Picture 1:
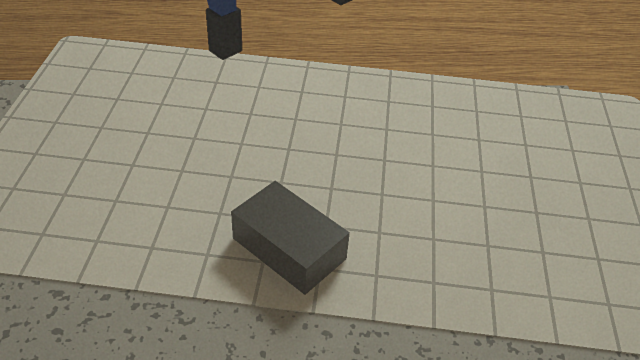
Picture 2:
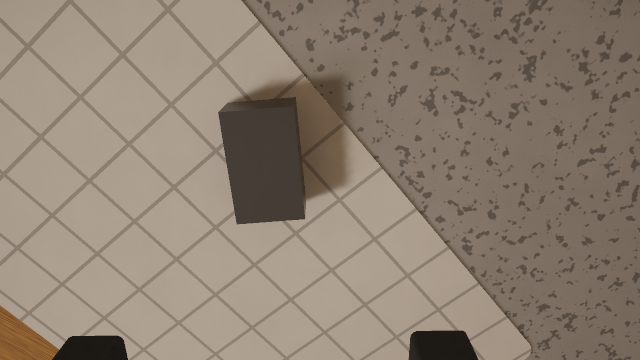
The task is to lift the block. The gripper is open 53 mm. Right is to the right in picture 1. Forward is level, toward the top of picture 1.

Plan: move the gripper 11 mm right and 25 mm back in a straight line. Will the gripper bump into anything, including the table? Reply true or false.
false
